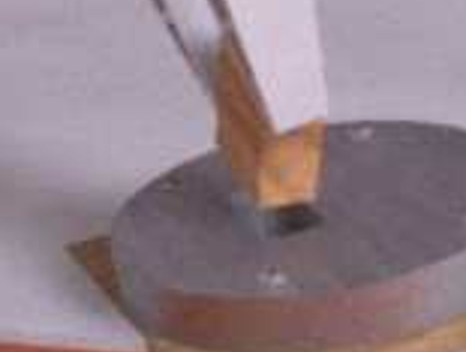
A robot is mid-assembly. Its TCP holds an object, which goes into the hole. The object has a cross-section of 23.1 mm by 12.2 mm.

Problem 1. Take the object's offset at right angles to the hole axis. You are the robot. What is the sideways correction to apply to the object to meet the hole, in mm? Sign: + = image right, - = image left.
+1.6 mm
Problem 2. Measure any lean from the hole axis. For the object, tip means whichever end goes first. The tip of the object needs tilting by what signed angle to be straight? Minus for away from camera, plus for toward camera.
+14.4°
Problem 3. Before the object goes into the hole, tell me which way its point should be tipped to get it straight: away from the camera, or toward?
Toward
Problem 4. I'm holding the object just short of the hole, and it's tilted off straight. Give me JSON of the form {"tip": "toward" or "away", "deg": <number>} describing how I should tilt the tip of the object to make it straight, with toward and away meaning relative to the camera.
{"tip": "toward", "deg": 14.4}
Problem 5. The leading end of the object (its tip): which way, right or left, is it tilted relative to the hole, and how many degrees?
Left, 12.3°
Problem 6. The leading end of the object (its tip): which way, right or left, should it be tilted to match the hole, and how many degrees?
Right, 12.3°
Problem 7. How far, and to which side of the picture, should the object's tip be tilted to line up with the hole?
12.3° to the right
